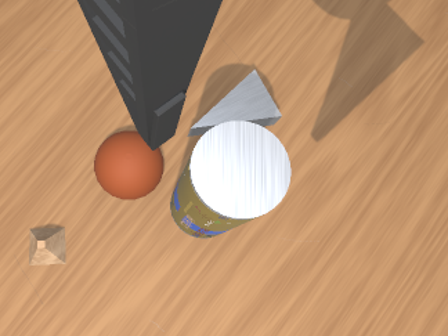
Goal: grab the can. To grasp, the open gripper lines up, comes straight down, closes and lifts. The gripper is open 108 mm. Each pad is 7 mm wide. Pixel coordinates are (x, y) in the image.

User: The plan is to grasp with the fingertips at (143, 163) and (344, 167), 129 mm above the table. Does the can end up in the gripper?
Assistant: Yes.
